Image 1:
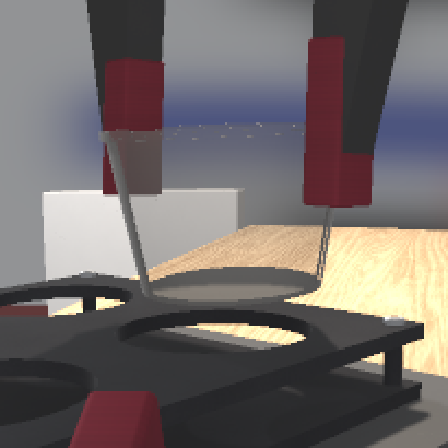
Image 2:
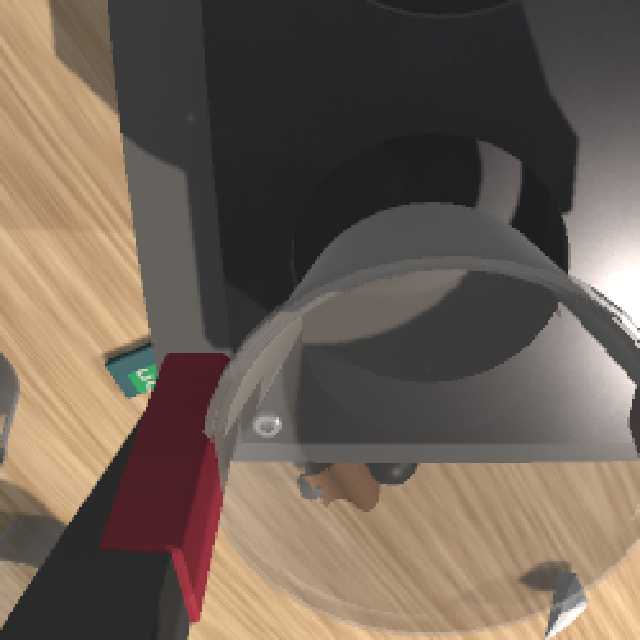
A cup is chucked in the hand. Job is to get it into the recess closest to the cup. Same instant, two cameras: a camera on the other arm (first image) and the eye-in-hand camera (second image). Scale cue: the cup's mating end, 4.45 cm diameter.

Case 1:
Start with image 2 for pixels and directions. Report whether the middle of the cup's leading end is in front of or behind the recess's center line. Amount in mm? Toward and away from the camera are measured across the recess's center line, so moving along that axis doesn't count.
6.2 mm behind
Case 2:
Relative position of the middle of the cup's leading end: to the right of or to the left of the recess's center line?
left
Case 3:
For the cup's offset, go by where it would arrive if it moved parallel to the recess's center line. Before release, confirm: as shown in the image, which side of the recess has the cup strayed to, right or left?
Left
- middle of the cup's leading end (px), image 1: [232, 285]
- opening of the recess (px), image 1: [213, 329]
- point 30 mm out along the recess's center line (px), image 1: [211, 206]
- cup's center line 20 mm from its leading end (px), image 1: [229, 205]
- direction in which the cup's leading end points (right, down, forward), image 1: [0.01, 0.94, 0.33]
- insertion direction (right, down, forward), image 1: [-0.01, 0.96, 0.30]
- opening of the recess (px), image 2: [431, 267]
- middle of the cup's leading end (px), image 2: [429, 328]
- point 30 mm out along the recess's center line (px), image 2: [441, 364]
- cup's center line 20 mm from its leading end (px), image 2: [436, 395]
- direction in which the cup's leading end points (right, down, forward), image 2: [0.00, -0.51, 0.86]
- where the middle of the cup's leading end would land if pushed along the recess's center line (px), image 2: [427, 299]
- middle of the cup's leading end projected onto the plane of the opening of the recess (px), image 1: [232, 325]
